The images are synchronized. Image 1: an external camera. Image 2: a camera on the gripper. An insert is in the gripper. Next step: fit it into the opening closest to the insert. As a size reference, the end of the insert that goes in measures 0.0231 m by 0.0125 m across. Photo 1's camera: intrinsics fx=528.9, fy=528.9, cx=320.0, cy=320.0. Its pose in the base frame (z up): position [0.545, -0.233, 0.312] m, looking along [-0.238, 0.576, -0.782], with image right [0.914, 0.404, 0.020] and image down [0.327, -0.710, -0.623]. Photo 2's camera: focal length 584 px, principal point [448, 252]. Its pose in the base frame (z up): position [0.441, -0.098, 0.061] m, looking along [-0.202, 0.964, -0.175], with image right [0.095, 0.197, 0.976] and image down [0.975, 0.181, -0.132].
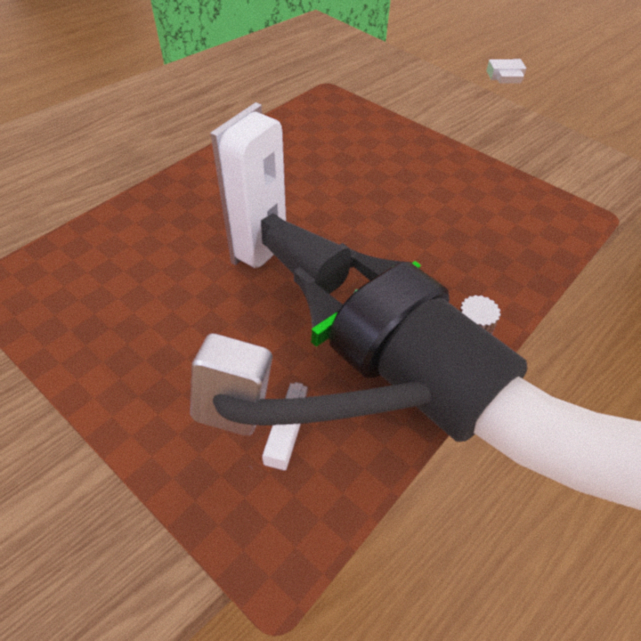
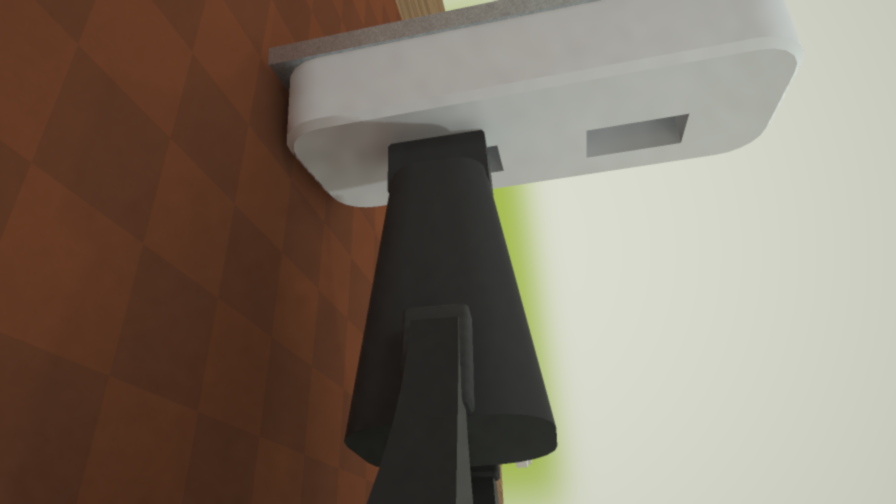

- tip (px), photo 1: [267, 228]
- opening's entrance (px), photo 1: [273, 218]
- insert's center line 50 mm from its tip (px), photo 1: [313, 260]
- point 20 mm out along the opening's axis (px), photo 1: [293, 229]
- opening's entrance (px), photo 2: [455, 165]
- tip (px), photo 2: [440, 153]
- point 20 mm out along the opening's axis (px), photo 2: [460, 236]
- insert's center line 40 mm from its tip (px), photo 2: [447, 297]
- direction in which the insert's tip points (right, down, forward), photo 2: [-0.05, -0.84, 0.53]
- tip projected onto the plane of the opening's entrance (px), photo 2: [440, 148]
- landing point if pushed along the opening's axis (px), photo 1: [265, 227]

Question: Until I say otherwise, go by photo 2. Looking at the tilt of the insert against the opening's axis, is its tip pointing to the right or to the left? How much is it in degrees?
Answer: 0°

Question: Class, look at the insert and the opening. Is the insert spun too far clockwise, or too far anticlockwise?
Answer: clockwise

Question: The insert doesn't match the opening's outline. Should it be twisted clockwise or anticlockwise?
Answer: anticlockwise

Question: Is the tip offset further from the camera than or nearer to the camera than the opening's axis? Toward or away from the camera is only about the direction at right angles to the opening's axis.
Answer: nearer

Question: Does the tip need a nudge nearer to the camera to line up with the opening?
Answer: no

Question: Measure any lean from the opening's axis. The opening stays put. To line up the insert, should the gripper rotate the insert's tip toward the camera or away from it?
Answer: Rotate the tip 10° toward the camera.

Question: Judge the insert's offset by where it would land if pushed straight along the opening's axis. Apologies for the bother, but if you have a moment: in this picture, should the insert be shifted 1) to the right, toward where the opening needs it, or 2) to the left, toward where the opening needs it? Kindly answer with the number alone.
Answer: 1

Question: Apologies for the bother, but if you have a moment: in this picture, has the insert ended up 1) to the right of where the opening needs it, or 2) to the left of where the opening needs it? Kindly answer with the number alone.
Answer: 2
